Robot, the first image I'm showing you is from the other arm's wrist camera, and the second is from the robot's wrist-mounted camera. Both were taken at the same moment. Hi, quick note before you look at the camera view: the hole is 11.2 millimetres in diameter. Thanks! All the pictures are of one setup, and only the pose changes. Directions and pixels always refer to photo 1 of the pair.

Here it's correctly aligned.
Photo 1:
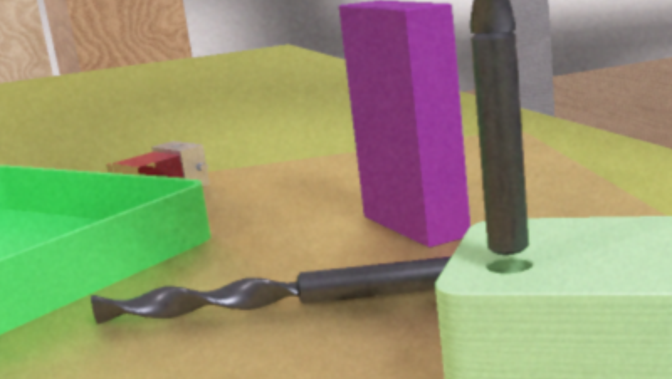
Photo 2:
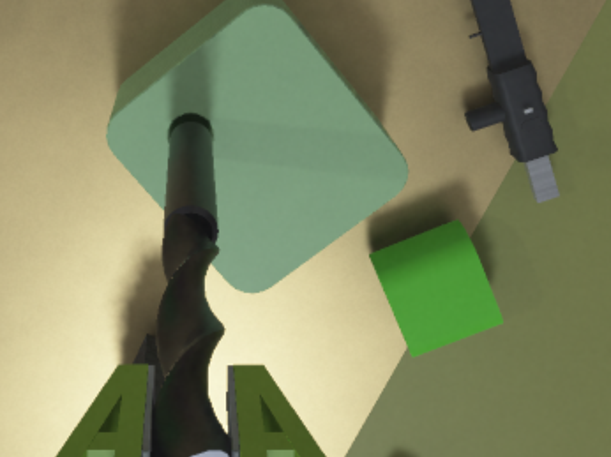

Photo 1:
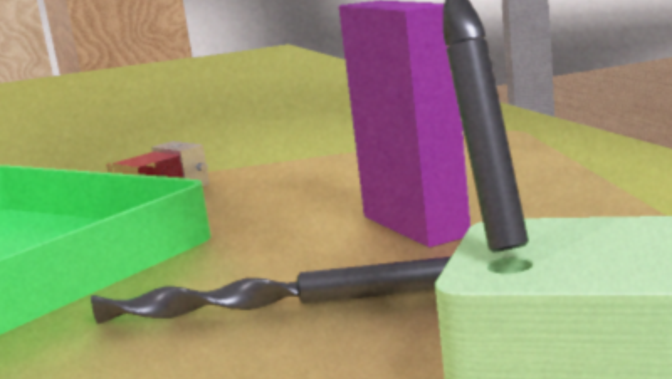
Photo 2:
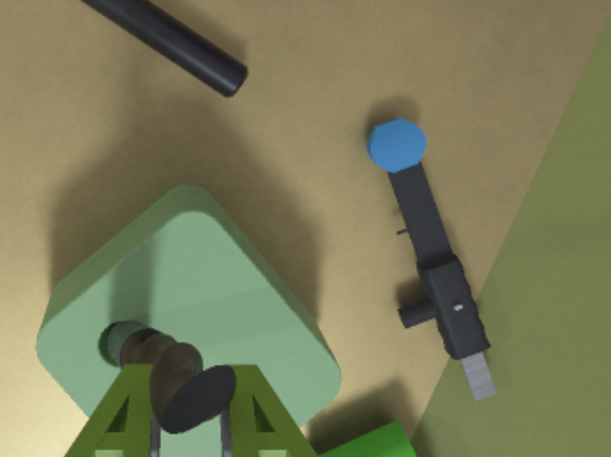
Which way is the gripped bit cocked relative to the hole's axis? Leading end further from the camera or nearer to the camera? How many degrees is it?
nearer, 18°

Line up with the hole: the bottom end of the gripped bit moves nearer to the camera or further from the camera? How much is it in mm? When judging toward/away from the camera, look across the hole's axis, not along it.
nearer, 2.5 mm
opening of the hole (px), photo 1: [509, 265]

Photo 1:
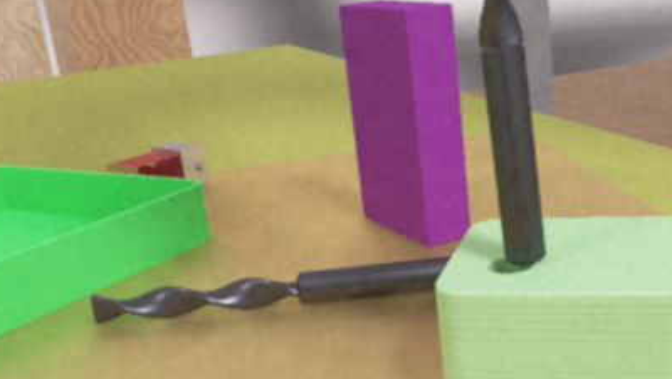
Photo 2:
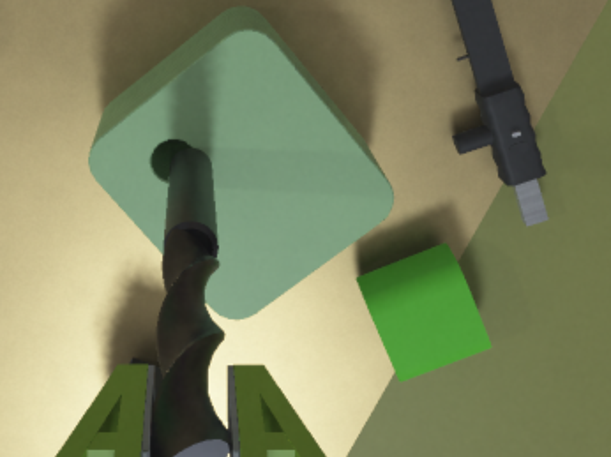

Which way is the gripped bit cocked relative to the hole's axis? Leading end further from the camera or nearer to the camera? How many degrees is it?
nearer, 3°

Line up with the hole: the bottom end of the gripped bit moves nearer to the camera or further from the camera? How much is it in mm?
nearer, 1.7 mm
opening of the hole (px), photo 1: [509, 265]

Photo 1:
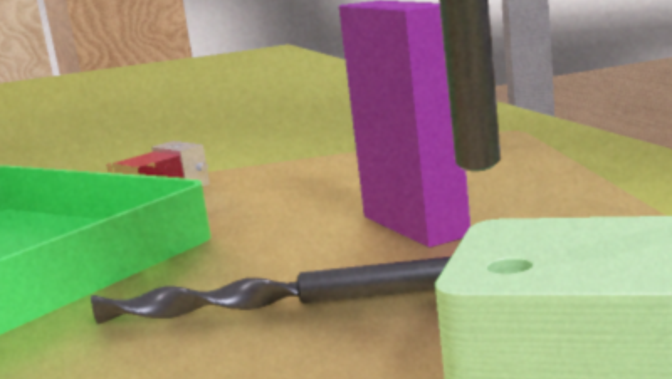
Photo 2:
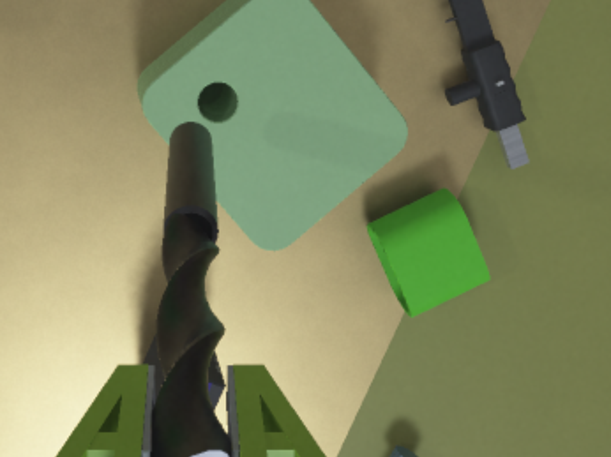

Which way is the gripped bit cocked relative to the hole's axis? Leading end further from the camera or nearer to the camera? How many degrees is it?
further, 9°

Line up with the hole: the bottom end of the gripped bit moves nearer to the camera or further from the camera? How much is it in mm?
further, 10.3 mm
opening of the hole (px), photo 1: [509, 265]

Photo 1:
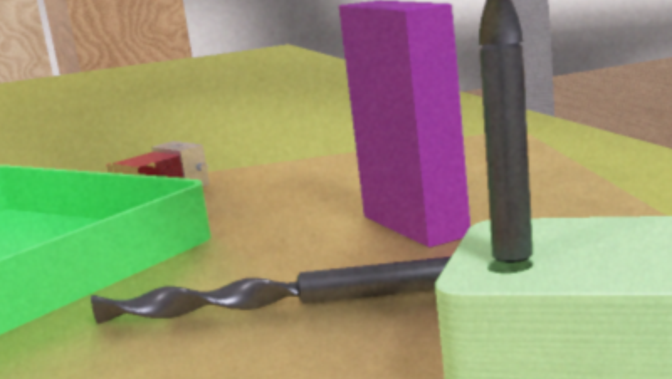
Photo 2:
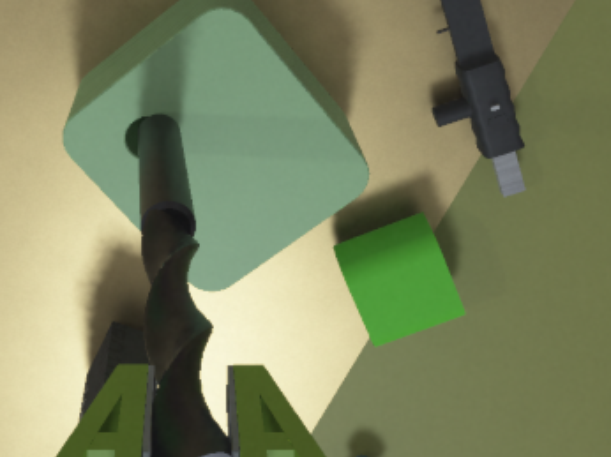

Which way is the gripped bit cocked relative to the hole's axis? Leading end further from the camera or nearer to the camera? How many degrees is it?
nearer, 5°

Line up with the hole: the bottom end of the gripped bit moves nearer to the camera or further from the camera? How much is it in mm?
nearer, 3.1 mm
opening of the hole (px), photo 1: [509, 265]
